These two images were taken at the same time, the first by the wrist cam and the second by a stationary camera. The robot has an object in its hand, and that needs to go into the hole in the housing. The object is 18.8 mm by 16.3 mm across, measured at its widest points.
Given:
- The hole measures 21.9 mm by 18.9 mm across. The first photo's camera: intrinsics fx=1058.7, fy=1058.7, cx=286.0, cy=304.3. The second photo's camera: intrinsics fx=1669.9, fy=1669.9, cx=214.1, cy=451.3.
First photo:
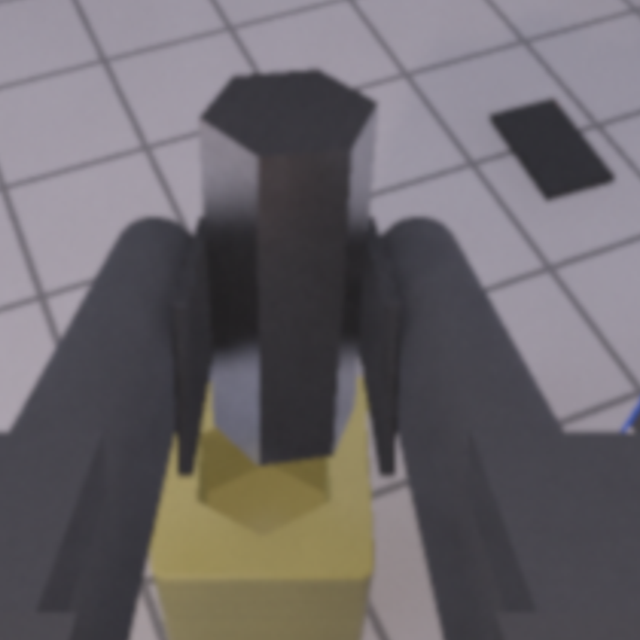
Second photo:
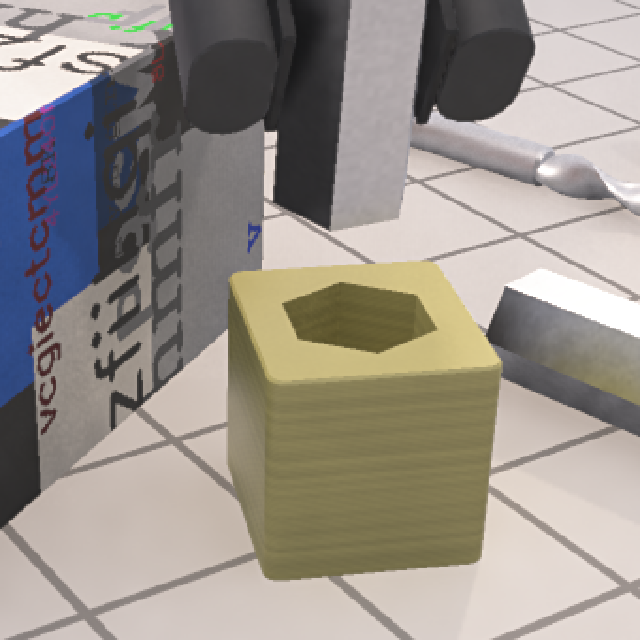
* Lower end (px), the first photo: [284, 414]
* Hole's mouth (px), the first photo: [264, 467]
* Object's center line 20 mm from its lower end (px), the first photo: [286, 297]
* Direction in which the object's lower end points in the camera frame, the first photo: [-0.01, 0.76, 0.65]
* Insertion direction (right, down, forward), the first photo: [0.00, 0.61, 0.79]
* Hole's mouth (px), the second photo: [358, 316]
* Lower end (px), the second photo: [339, 190]
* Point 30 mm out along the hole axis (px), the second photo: [370, 101]
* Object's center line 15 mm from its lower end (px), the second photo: [349, 88]
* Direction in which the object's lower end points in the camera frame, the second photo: [-0.03, 0.74, 0.67]
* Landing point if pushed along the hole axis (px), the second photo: [334, 311]
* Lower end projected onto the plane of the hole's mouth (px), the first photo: [284, 478]

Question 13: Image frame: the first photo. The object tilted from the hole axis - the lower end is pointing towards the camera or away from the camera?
Towards

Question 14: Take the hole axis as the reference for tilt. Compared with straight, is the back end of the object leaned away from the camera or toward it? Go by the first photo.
Away from the camera

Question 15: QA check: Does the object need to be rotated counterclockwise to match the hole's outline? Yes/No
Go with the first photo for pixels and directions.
Yes

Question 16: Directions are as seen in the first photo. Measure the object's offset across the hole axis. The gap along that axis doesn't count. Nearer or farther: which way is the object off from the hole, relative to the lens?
Nearer

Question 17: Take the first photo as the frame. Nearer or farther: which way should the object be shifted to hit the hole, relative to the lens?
Farther

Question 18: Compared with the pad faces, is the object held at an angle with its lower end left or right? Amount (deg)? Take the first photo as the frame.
0.7° left
